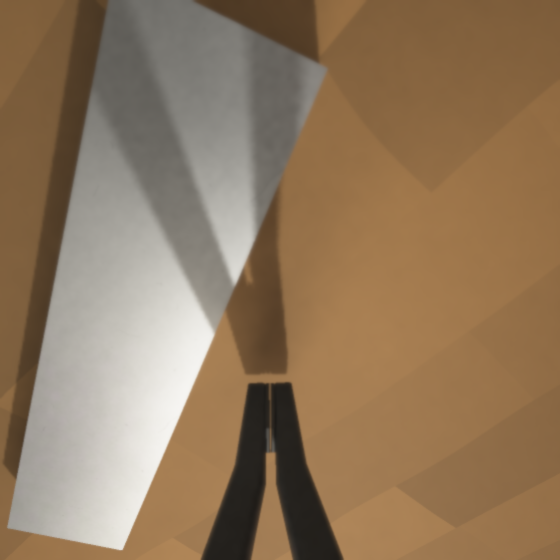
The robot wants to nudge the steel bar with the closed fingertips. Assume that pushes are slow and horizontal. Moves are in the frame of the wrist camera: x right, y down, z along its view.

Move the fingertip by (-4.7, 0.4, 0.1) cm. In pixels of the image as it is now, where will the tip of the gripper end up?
(110, 407)

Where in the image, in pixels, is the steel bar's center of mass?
(127, 351)

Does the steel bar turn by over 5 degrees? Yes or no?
Yes
